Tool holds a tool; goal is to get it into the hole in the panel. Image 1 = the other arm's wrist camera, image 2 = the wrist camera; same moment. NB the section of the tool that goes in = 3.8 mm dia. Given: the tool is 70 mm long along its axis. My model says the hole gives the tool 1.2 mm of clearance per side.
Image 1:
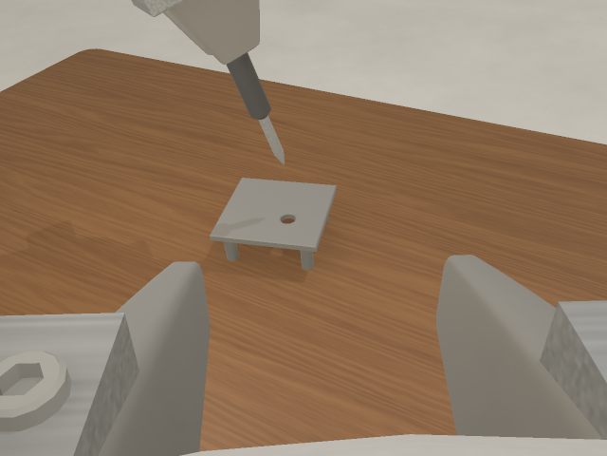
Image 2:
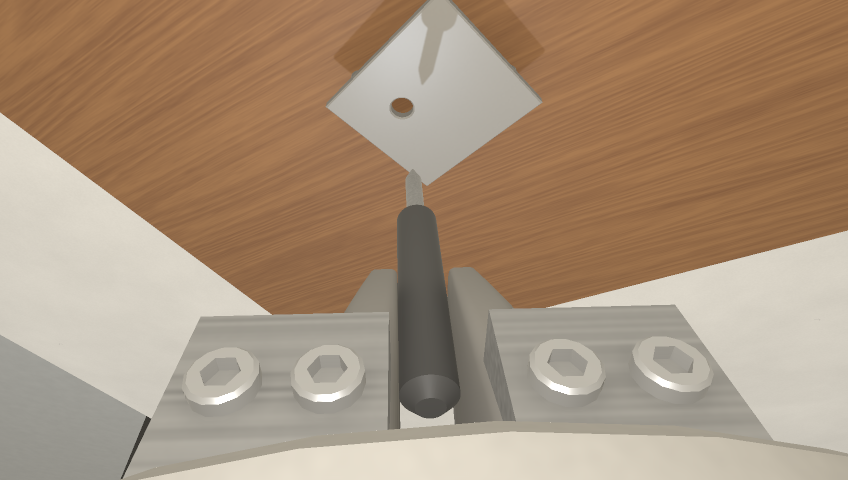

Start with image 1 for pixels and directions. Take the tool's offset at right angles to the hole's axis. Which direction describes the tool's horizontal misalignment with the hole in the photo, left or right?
Right
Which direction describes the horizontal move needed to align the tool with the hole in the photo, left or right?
Left
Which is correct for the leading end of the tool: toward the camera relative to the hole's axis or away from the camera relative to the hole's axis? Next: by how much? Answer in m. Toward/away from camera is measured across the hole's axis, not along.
Away, 0.005 m
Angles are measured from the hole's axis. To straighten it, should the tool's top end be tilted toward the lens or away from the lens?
Away from the lens, 2.7 degrees.
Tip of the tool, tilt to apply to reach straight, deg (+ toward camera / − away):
2.7°
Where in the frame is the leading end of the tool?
[284, 164]
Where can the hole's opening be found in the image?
[287, 218]
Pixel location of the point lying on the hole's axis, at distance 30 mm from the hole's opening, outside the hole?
[280, 154]
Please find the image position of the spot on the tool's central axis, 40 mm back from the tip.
[243, 73]
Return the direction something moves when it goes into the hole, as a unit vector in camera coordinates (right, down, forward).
[0.07, 0.77, 0.64]
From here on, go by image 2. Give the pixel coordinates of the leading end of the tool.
[412, 170]
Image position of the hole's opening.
[401, 108]
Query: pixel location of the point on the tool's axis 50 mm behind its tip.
[422, 303]
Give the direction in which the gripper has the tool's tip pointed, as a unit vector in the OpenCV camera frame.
[-0.02, -0.56, 0.83]
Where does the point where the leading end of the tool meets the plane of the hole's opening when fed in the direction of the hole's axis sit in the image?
[415, 117]
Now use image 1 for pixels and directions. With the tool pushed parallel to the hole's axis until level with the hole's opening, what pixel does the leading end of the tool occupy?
[289, 211]
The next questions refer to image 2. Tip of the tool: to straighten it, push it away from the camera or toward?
Toward
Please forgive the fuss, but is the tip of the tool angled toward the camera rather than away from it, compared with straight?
No
